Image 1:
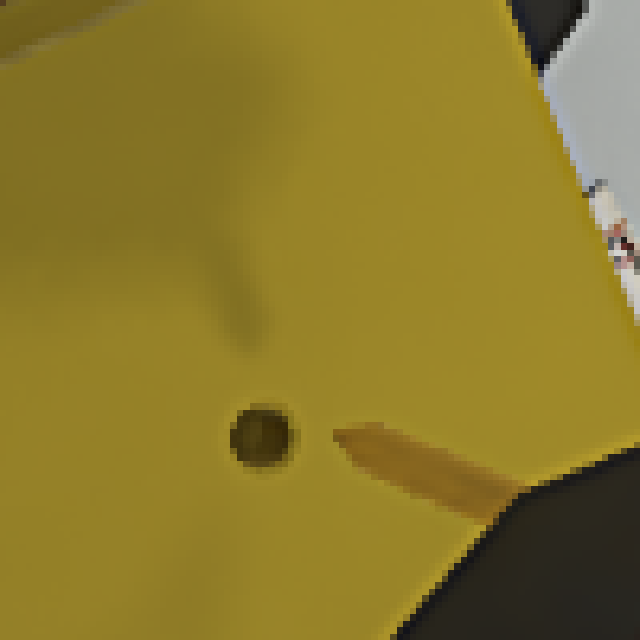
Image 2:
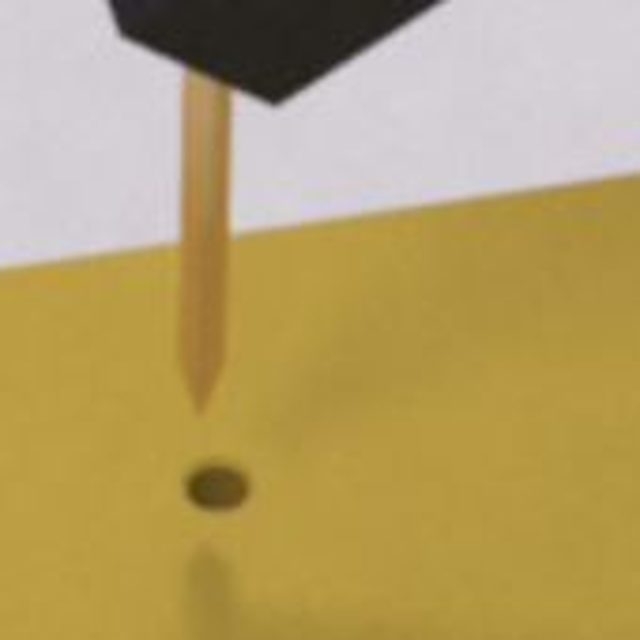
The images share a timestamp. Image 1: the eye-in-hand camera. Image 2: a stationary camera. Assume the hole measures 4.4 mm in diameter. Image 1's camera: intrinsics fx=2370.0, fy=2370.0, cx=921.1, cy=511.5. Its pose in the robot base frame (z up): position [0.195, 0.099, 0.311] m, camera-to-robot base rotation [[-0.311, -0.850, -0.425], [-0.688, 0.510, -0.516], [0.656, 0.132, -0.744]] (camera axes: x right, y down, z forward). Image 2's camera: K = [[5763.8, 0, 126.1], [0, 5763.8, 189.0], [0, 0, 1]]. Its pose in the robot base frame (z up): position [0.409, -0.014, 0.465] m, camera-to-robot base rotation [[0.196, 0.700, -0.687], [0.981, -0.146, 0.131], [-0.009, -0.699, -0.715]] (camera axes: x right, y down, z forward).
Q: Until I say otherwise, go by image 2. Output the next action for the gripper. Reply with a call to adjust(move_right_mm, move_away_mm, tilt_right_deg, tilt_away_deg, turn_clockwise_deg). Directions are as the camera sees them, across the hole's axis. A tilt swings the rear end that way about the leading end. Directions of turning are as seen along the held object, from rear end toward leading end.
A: adjust(1.3, 0.9, -1, -6, 0)
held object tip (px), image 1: (335, 432)
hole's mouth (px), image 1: (264, 438)
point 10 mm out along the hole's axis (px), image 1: (331, 454)
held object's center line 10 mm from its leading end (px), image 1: (410, 464)
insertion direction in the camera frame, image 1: [-0.66, -0.13, 0.74]
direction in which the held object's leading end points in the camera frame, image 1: [-0.66, -0.23, 0.72]
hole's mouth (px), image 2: (218, 484)
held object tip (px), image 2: (199, 413)
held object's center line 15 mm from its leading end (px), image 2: (203, 251)
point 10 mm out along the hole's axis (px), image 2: (218, 390)
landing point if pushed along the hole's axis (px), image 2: (199, 494)
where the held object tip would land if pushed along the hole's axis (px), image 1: (277, 419)
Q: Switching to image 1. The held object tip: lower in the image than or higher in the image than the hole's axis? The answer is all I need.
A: higher
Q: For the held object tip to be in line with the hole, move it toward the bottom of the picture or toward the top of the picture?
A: down
